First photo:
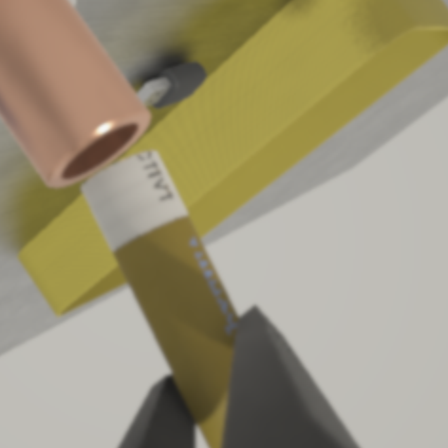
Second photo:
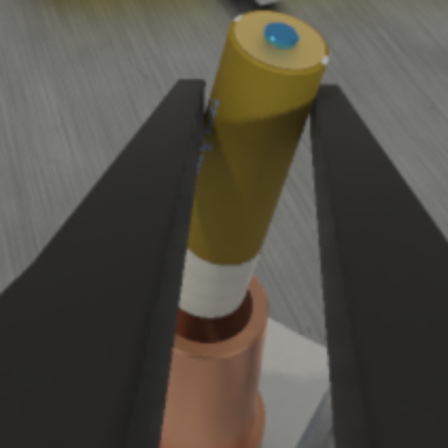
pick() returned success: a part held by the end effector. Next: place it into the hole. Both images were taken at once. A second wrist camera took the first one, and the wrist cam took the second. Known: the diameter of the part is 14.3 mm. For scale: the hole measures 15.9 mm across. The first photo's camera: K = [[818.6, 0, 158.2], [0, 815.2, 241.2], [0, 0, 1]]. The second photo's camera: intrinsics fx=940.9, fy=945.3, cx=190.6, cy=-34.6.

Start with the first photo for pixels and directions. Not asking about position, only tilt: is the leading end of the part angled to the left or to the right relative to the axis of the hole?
right

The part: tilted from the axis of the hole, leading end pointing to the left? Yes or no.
no

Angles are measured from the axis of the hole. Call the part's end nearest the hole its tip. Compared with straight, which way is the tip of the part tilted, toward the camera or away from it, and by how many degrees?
Toward the camera, 2.6°

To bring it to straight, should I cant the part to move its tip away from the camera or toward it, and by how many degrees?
Tip away from the camera, 2.6°

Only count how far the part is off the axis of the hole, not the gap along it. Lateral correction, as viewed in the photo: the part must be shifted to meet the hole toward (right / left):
Left

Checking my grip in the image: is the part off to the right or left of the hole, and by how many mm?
Right, 0.8 mm
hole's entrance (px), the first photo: (100, 151)
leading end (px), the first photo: (118, 168)
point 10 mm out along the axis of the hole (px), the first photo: (133, 199)
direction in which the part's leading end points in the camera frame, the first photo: [-0.44, -0.89, 0.07]
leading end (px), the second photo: (202, 282)
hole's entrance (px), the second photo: (205, 302)
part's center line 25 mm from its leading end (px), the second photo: (237, 171)
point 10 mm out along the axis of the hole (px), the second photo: (208, 260)
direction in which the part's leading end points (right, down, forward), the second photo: [-0.21, 0.83, 0.51]
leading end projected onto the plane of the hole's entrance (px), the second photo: (201, 298)
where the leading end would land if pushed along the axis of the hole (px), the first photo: (104, 149)

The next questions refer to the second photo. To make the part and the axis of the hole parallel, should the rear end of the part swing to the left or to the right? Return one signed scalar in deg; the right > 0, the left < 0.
-9.0

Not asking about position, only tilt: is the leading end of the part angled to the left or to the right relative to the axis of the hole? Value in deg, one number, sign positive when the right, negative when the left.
-9.0
